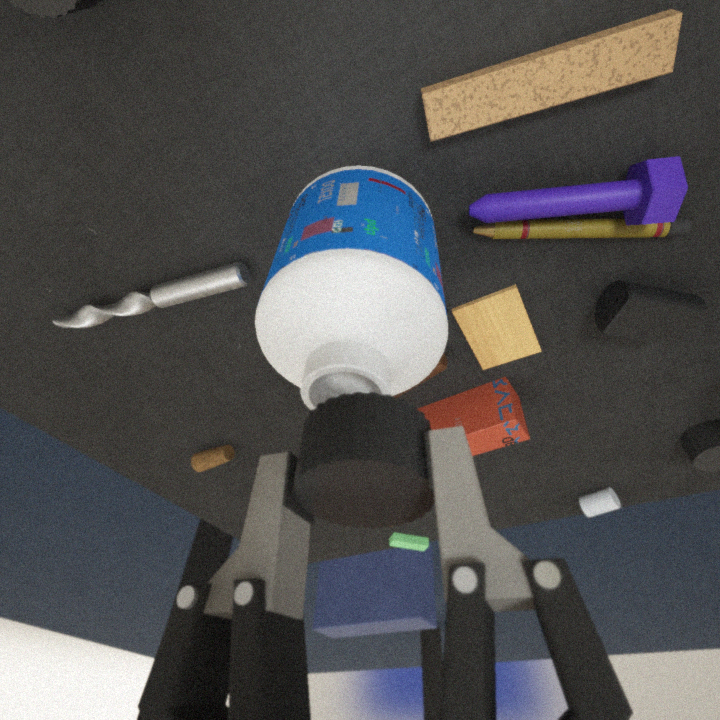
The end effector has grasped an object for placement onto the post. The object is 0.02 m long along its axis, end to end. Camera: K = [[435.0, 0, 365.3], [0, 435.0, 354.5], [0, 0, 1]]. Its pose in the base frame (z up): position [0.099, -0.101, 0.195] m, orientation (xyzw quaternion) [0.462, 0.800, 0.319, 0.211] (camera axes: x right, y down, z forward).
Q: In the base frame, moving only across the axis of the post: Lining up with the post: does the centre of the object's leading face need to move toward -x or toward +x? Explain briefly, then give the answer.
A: Move to the right ≈ -7.7 mm, along [-0.43, 0.90, 0.00]
Move away from the viewer ≈ 8.9 mm, along [0.90, 0.43, 0.00]
x: -7.7 × -0.43 + 8.9 × 0.9 = 11.3 mm
So: +x
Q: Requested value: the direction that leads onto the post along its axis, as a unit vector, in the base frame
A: [0.00, 0.00, -1.00]
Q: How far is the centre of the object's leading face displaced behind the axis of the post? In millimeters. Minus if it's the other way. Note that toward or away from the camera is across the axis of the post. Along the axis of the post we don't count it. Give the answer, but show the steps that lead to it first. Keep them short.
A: Leading end at (367, 433), post at (345, 396)
Gap along the axis ≈ 20.1 mm
Pushed straight on, it lands at (370, 380)
Its miss has a component of 17.6 px toward the viewer
Scale that way ≈ 1.98 px/mm
Offset = 17.6 / 1.98 = 8.9 mm
So: -8.9
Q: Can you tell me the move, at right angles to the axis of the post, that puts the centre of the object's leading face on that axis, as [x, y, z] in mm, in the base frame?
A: [11.3, -3.1, 0.0]
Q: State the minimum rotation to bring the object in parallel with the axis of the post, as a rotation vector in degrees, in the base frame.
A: [0, 0, 0]
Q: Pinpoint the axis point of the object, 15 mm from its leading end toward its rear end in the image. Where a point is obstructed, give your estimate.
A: (365, 480)
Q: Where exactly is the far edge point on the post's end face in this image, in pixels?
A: (344, 422)
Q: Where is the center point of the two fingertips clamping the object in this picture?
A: (365, 455)
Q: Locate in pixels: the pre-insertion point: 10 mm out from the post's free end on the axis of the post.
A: (343, 420)
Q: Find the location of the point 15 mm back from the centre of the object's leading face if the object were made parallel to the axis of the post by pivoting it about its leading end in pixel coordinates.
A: (365, 480)
